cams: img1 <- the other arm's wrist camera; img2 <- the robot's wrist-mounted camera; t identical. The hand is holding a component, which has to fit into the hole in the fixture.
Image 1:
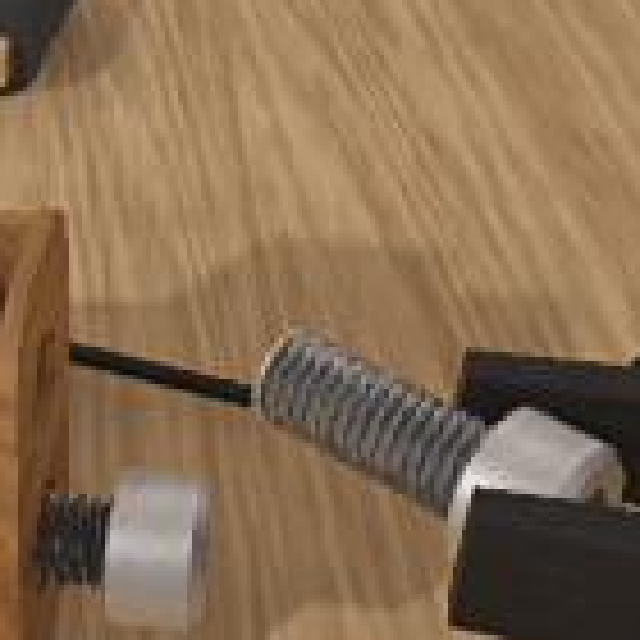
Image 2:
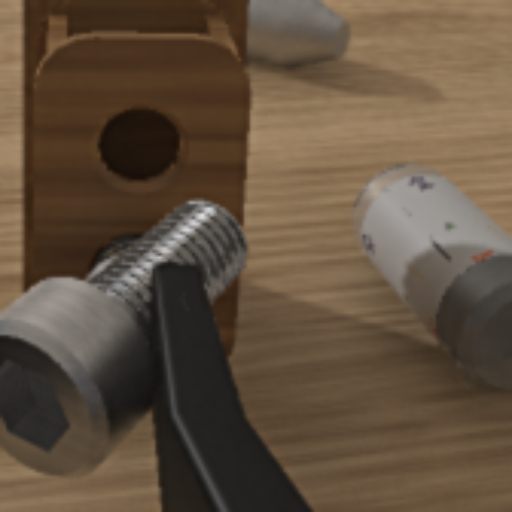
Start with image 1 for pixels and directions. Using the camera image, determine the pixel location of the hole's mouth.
x=44, y=388

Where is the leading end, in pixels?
x=282, y=373

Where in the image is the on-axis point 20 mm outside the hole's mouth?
x=217, y=404

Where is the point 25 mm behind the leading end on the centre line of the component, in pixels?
x=462, y=468

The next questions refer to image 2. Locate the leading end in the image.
x=209, y=239

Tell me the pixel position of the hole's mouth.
x=139, y=149

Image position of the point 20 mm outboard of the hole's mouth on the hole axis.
x=148, y=212

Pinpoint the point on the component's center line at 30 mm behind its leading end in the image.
x=80, y=357

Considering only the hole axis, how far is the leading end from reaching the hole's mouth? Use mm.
27 mm

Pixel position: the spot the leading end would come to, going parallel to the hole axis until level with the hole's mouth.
x=189, y=150

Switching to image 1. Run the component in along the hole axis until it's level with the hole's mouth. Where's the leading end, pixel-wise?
x=55, y=353

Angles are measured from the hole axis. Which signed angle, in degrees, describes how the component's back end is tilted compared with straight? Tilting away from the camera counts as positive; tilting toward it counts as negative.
-29°

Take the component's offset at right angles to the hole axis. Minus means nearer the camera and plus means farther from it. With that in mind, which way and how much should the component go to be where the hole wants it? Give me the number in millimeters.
-6 mm

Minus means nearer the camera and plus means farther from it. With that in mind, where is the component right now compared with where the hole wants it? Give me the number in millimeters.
+6 mm

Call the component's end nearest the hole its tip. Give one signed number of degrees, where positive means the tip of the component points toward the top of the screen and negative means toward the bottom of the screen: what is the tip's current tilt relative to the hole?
20

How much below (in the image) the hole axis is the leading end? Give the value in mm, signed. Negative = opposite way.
-4
